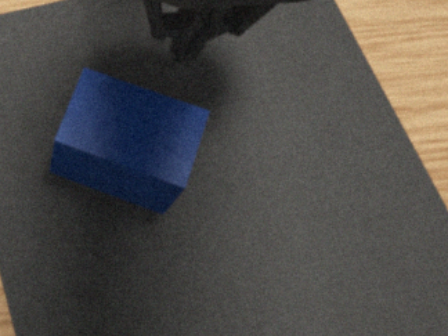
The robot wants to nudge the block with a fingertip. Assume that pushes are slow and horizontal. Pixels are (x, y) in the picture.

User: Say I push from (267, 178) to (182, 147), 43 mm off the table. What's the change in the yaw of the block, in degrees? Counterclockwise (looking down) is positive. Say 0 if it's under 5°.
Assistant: 0
